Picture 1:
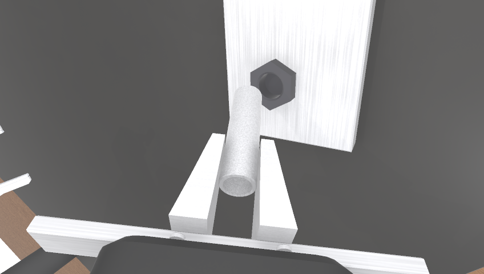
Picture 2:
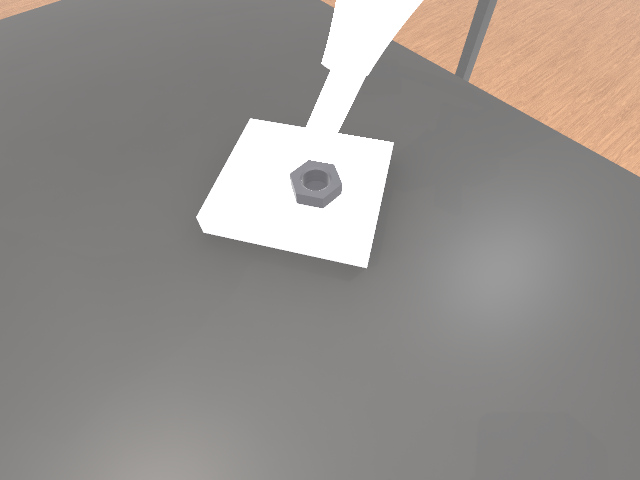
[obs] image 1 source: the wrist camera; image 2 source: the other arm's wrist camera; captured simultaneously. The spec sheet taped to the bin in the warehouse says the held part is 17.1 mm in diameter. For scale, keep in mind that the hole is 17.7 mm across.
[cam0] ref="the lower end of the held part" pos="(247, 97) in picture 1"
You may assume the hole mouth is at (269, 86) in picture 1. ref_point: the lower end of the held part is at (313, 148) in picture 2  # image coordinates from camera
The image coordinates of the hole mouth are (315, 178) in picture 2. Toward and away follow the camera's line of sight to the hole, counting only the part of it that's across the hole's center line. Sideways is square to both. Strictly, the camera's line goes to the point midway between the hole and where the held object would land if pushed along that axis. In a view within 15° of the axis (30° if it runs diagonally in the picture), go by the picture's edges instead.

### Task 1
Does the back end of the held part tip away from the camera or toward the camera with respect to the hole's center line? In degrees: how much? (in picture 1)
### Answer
8° toward
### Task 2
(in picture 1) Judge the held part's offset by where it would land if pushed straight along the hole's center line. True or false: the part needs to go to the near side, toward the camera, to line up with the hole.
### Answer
True
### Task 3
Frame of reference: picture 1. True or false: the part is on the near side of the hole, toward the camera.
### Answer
False
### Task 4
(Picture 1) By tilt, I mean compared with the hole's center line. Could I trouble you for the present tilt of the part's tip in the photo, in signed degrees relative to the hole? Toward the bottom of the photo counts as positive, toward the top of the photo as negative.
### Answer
-28°
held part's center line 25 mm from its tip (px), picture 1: (244, 124)
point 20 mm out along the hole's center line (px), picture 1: (257, 94)
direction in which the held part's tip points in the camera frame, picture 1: [0.07, -0.69, 0.72]
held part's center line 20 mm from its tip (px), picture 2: (328, 116)
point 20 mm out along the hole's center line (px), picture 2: (315, 155)
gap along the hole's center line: 27.7 mm
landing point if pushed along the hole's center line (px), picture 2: (314, 181)
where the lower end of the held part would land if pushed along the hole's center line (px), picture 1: (266, 86)
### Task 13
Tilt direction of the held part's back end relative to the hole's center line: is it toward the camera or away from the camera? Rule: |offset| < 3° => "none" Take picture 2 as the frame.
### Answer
away
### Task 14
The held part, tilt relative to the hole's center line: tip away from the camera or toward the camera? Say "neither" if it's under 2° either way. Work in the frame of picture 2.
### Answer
toward
